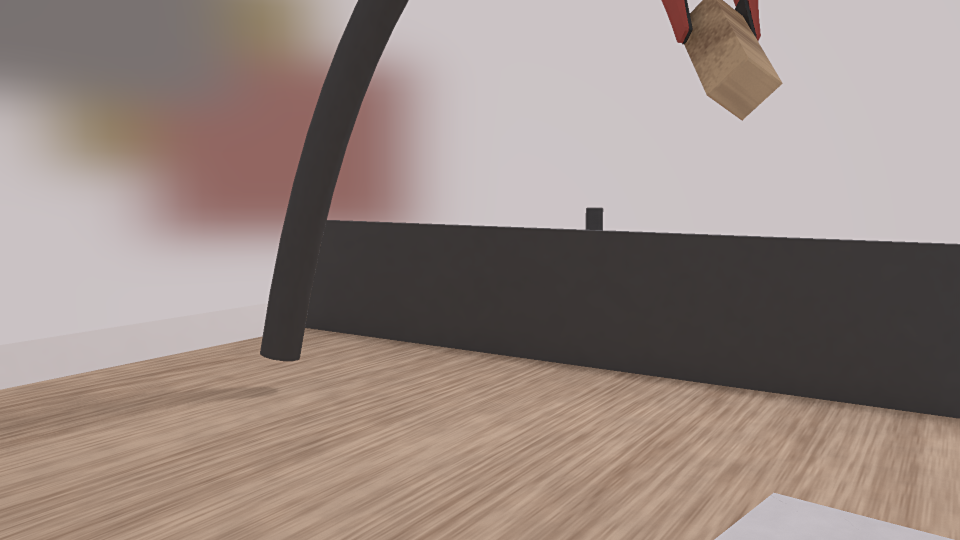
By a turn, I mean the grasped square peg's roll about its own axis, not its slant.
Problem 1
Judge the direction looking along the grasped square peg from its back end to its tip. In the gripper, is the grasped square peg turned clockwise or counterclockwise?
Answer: Counterclockwise

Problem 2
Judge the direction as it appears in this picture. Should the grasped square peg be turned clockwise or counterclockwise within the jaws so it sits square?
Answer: Counterclockwise

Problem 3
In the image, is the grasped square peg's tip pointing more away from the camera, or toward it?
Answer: Toward
